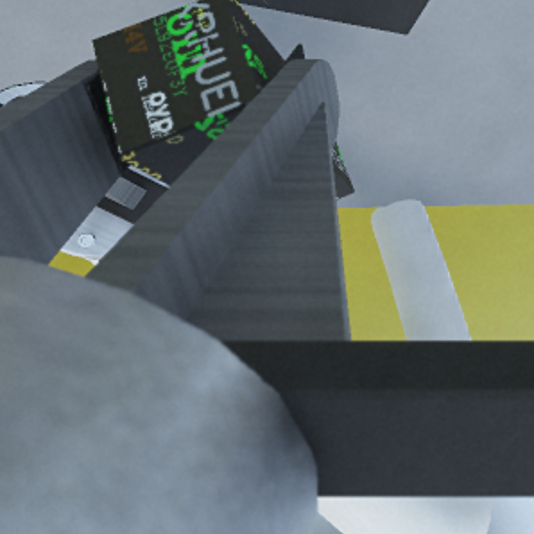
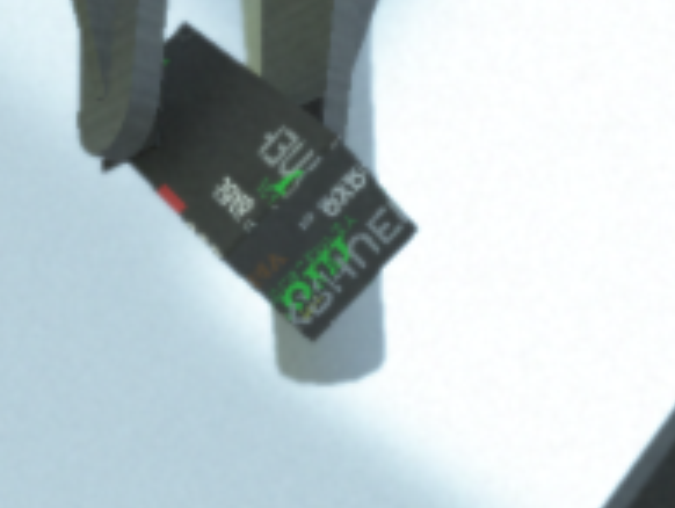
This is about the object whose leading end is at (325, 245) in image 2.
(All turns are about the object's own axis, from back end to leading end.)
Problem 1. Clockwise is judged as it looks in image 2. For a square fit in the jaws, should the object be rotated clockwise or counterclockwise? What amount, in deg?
counterclockwise, 25°
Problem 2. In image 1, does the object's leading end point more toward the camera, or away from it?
away
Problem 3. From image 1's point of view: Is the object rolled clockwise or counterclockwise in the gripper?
counterclockwise
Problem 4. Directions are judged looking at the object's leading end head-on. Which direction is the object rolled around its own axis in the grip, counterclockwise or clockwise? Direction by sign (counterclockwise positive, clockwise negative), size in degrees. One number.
-25
